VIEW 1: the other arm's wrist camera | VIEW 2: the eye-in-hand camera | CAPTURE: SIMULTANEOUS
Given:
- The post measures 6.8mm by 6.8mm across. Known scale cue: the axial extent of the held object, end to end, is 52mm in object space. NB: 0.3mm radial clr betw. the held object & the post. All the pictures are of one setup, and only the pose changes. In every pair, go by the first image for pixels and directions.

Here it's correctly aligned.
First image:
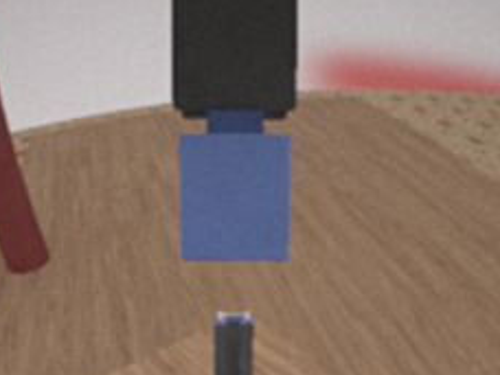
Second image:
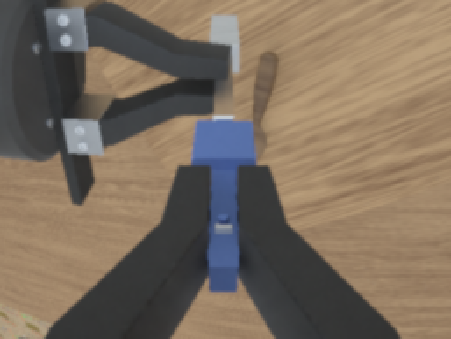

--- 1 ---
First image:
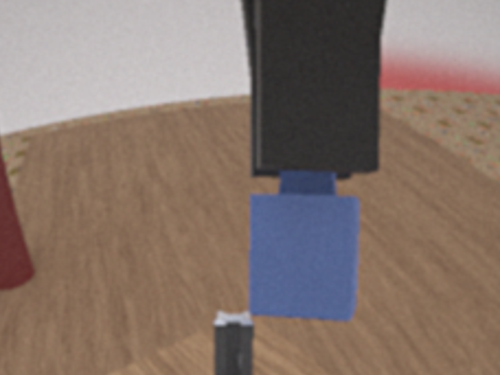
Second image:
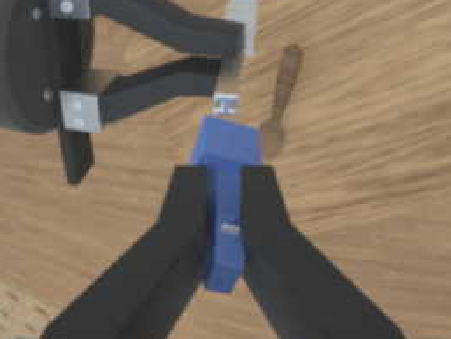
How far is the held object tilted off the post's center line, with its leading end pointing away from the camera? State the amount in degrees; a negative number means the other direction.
-5
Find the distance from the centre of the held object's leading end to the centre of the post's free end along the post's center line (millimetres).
1

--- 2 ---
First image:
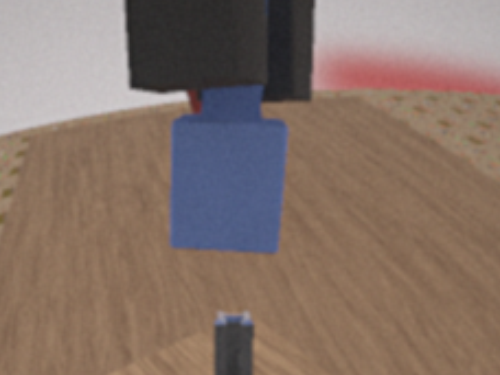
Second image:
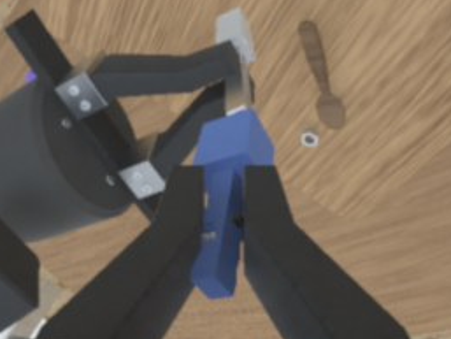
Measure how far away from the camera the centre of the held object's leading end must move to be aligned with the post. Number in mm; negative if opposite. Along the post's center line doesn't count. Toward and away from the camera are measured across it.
0
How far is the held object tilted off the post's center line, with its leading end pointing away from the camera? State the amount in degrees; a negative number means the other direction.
+10
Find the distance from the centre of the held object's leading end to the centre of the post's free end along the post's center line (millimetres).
14

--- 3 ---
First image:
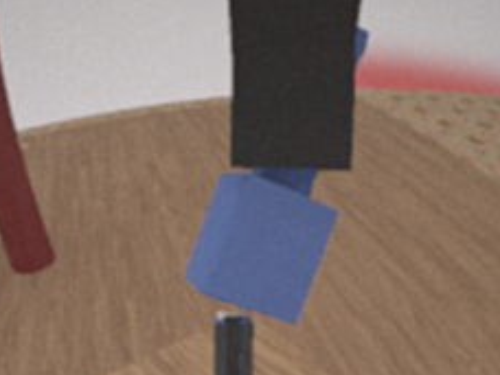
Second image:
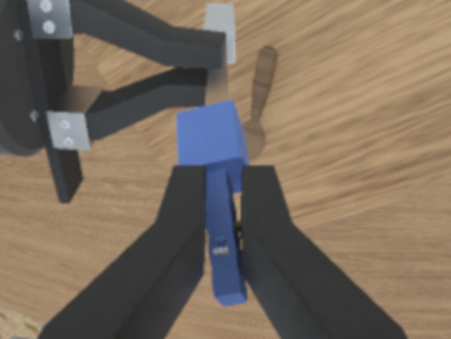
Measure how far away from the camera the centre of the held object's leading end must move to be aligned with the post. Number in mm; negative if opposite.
+1
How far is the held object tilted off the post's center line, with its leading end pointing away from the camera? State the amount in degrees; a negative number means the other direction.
-7
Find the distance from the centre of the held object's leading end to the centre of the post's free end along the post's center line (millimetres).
3

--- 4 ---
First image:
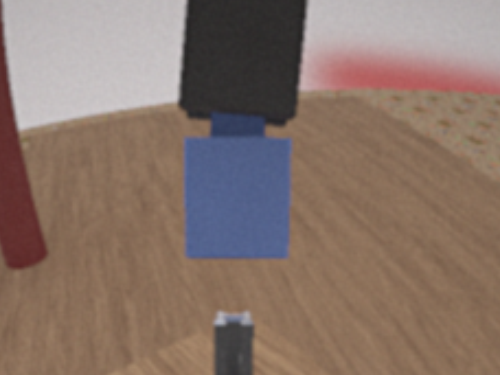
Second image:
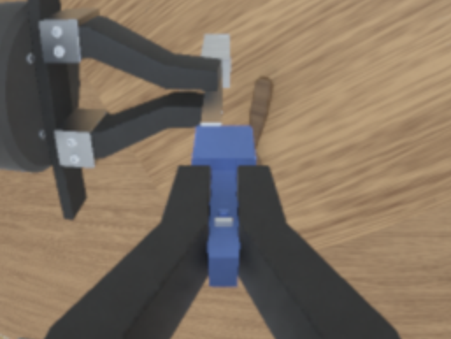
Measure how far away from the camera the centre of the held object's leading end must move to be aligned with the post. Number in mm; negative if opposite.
-4
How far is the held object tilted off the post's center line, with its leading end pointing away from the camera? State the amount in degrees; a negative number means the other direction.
0
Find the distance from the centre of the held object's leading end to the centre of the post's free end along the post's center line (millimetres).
10

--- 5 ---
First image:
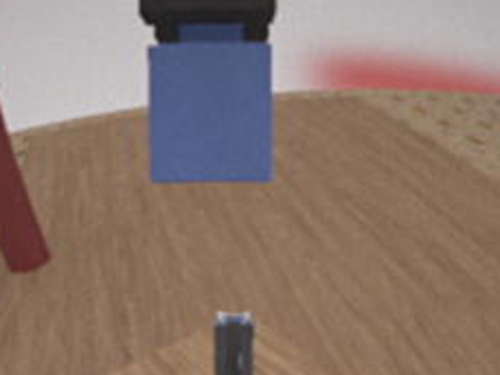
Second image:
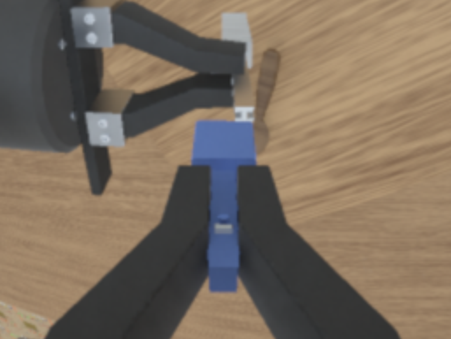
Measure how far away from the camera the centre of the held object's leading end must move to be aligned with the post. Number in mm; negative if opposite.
+8
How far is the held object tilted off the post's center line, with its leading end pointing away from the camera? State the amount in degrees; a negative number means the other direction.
+1
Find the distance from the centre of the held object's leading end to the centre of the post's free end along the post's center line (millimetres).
23
